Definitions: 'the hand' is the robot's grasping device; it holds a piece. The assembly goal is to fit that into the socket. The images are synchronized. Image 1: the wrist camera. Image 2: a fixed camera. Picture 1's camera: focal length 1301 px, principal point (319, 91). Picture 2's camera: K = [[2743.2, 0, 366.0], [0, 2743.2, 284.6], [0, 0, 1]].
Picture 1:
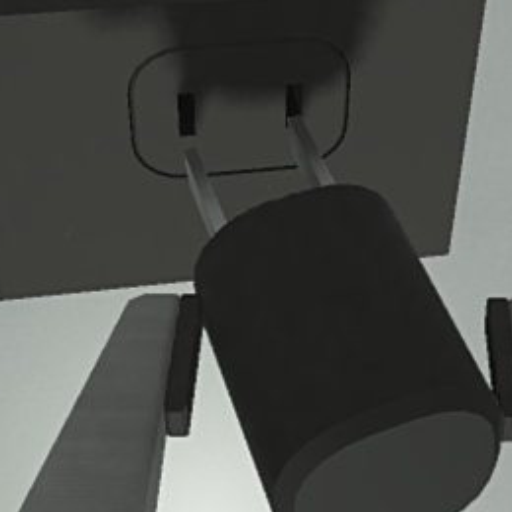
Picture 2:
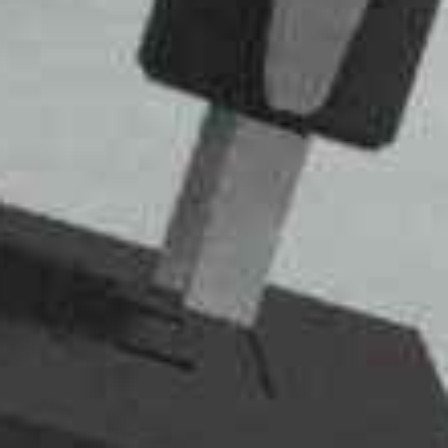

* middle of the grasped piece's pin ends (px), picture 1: (244, 149)
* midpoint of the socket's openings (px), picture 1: (240, 110)
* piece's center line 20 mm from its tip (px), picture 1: (300, 273)
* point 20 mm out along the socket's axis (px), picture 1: (262, 235)
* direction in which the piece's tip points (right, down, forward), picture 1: [-0.34, -0.63, 0.70]
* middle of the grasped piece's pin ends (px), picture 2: (198, 306)
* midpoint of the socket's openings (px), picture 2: (154, 334)
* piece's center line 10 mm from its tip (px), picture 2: (232, 199)
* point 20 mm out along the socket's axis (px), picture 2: (226, 126)
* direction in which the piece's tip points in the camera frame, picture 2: [-0.31, 0.95, 0.07]
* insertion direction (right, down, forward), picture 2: [-0.33, 0.91, 0.24]
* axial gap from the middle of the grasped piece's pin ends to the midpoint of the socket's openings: 3.6 mm
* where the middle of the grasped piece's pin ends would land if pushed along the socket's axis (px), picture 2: (185, 343)
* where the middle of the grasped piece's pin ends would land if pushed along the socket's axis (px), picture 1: (240, 128)
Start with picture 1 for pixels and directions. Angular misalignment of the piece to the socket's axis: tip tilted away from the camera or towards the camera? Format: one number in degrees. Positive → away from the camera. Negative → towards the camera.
-1
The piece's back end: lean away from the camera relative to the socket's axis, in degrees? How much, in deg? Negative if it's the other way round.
1
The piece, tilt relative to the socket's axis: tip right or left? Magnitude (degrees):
10° left
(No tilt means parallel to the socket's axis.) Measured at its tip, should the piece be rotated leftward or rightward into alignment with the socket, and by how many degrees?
Rightward, 10°
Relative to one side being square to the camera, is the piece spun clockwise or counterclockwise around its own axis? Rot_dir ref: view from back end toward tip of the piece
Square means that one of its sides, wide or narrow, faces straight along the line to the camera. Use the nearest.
clockwise
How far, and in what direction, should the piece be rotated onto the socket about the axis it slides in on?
6 degrees clockwise
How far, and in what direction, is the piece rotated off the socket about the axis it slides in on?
6 degrees counterclockwise
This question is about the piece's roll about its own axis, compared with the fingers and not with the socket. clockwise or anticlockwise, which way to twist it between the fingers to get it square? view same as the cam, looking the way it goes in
clockwise
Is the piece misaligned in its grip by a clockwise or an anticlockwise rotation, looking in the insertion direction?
Anticlockwise
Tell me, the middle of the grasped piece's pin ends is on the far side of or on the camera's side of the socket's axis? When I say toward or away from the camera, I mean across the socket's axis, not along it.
far side
